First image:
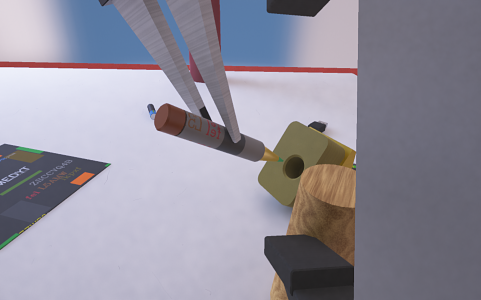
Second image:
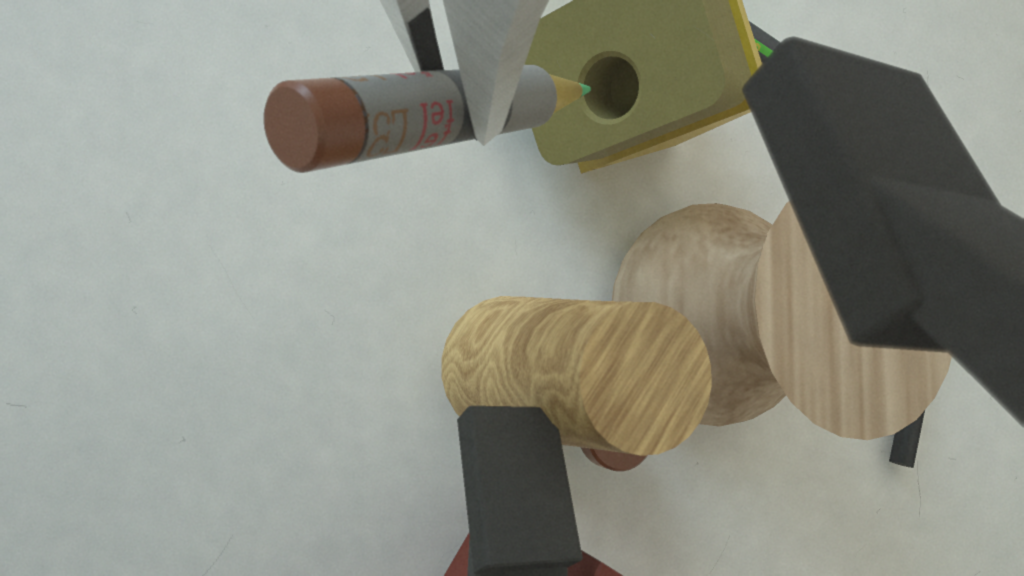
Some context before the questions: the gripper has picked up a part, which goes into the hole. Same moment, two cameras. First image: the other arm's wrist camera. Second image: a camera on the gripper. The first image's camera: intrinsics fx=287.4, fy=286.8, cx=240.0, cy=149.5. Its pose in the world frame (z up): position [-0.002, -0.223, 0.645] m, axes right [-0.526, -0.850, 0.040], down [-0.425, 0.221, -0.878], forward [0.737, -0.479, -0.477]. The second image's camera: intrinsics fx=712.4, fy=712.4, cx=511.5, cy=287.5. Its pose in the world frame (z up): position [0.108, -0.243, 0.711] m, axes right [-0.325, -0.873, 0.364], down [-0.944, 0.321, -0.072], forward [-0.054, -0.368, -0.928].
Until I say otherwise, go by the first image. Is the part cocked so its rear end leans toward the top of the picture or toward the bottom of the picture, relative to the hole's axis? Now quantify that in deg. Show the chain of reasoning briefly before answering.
Leading end at [282, 160]
50 mm back along its center line: [239, 144]
If it were straight, that would be at [238, 140]
The difference has a component of 3.5 px toward the bottom of the picture
At about 1.48 px/mm, that's 3.5 / 1.48 = 2.4 mm
Its rear end leans asin(2.4 / 50) = 3° that way, so its leading end points toward the top of the picture
=> down, 3 degrees

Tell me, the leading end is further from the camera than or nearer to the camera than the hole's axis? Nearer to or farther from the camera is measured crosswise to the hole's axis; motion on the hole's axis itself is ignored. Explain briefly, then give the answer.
The first image: leading end at [282, 160], hole at [293, 167]
The second image: leading end at [588, 89], hole at [608, 88]
Let g be the gap along the axis, d the offset away from the first image's camera, and s the offset downward in the first image
s ≈ -1.1 mm
In the first image it looks 9.7 mm out along the axis: 0.62 g + 0.78 d = 9.7
In the second image it looks 0.4 mm across the axis (down is positive): -0.84 d + 0.54 s = 0.4
Solving: g = 17.1 mm, d = -1.2 mm
=> nearer

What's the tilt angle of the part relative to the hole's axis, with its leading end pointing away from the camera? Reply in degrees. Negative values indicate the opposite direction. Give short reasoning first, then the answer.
If it were straight, the part would be seen about 41° from end-on
It's seen about 38° from end-on
Its rear end leans 41 - 38 = 3° nearer to the camera, so its leading end points further from the camera
=> 3

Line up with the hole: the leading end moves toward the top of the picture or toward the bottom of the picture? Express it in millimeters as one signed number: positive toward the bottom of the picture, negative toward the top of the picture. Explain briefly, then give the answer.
Leading end at [282, 160], hole at [293, 167]
Gap along the axis ≈ 17.1 mm
Pushed straight in, it lands at [295, 166]
Its miss has a component of 1.3 px toward the top of the picture
Scale that way ≈ 1.2 px/mm
Offset = 1.3 / 1.2 = 1.1 mm
=> 1.1
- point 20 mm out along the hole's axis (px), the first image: [278, 160]
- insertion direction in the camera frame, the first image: [0.70, 0.30, 0.65]
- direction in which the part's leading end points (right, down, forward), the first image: [0.69, 0.24, 0.69]
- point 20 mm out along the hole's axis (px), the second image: [578, 87]
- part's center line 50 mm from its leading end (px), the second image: [490, 101]
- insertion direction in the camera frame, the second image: [0.54, -0.22, 0.81]
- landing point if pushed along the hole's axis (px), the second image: [612, 89]
